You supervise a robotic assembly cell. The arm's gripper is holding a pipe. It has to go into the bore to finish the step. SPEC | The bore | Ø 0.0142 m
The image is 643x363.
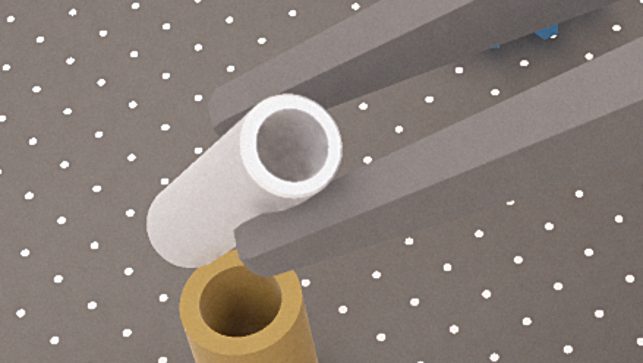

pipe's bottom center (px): (189, 224)
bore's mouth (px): (240, 300)
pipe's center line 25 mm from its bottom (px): (228, 194)
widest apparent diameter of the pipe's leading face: 86 px
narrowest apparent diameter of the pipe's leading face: 83 px
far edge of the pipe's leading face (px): (184, 182)
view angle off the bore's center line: 32°
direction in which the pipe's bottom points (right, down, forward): [-0.36, 0.26, 0.90]
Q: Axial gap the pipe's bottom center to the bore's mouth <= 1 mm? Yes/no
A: no
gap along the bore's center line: 22.7 mm
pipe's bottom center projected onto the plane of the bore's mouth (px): (212, 298)
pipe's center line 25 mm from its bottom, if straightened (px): (161, 132)
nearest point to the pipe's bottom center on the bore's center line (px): (219, 227)
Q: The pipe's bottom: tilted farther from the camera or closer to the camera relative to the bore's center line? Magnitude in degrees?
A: 29° farther
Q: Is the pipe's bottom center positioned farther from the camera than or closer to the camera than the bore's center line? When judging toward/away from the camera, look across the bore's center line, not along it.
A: farther
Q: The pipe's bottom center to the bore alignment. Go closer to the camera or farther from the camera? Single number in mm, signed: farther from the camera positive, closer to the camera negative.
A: -2.2
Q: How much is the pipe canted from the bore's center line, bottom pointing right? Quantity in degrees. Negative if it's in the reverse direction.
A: -16
